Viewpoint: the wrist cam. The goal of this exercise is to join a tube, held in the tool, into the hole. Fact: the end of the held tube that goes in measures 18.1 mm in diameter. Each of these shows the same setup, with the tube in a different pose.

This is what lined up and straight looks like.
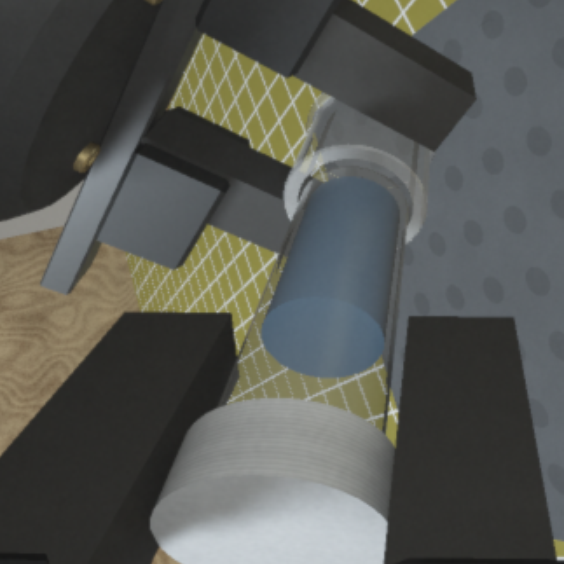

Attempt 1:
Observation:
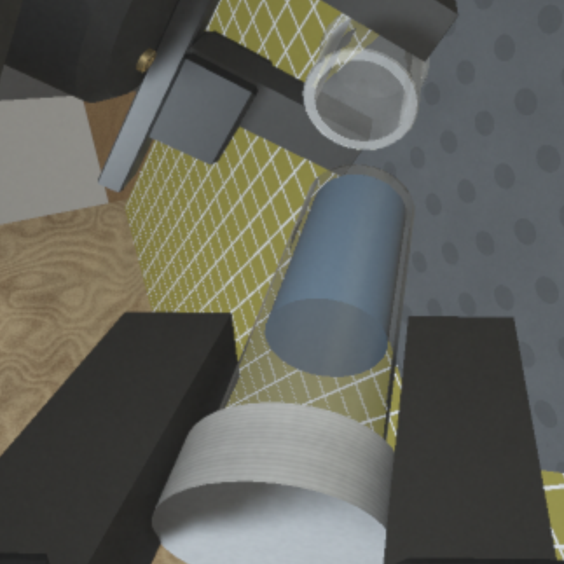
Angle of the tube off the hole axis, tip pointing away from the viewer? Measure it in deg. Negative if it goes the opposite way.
-2
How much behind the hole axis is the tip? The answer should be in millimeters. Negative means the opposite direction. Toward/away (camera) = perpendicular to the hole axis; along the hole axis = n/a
+3.6
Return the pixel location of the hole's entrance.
(361, 102)

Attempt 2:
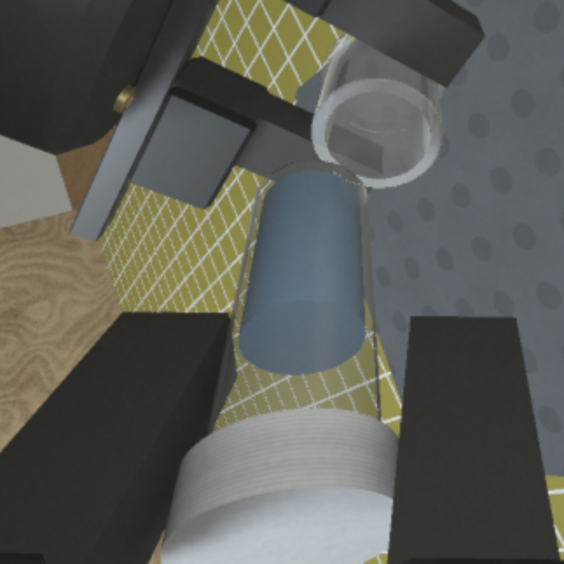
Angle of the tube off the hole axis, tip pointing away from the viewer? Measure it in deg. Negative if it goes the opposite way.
-1
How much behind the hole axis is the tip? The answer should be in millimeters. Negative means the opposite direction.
+5.6
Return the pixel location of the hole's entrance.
(377, 137)

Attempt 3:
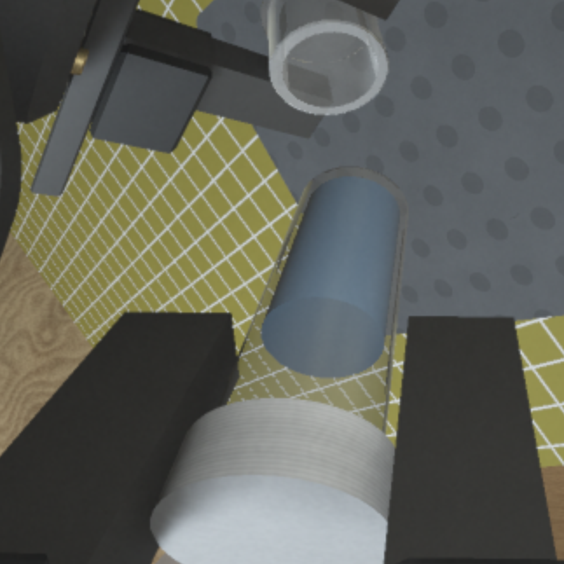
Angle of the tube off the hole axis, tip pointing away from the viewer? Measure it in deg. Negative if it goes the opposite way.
+13
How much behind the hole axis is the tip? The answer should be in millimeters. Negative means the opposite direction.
+5.0
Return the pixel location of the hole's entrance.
(331, 71)
